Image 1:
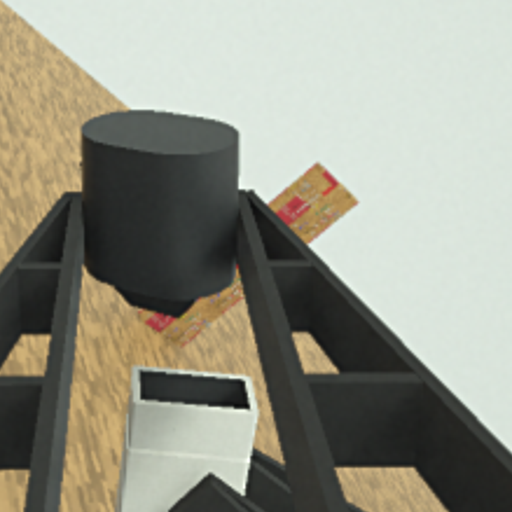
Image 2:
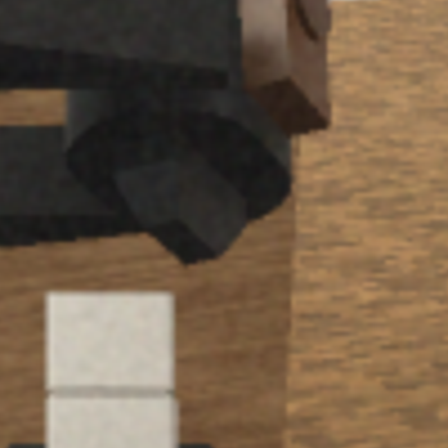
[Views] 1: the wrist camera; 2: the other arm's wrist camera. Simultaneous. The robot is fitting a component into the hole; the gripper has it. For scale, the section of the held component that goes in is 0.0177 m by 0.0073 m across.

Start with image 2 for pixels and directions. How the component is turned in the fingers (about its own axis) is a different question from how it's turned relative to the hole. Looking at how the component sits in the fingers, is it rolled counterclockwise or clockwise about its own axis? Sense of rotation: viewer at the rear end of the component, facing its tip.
clockwise

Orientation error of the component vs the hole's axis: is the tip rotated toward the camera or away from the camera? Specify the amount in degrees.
toward, 7 deg

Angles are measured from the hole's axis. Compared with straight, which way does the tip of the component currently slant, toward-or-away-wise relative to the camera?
Toward the camera

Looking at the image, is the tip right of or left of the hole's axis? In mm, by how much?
right, 7.7 mm

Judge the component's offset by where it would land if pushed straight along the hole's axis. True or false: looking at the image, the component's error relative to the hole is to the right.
True

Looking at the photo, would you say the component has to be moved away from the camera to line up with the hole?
No

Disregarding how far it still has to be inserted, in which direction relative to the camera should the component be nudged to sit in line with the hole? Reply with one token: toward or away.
toward

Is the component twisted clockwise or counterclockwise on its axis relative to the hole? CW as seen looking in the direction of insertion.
clockwise

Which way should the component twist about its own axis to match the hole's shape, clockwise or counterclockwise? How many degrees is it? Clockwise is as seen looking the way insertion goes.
counterclockwise, 29 deg
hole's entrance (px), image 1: x=193, y=389
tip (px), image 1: x=159, y=307
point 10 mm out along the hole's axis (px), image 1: x=201, y=341
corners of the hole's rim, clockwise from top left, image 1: x=139, y=369, x=244, y=379, x=250, y=410, x=140, y=399
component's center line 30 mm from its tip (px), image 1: x=159, y=154
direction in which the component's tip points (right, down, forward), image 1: [0.01, 0.95, 0.32]
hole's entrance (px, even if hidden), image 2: x=107, y=327
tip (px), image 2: x=182, y=243
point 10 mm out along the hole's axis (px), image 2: x=106, y=232
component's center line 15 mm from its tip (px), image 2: x=178, y=118
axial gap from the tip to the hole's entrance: 11.4 mm
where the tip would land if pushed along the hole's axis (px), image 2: x=184, y=348
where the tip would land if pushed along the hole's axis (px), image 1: x=152, y=360

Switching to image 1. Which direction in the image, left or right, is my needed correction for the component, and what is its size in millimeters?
Right, 8.3 mm

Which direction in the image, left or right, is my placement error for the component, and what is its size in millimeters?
Left, 8.3 mm
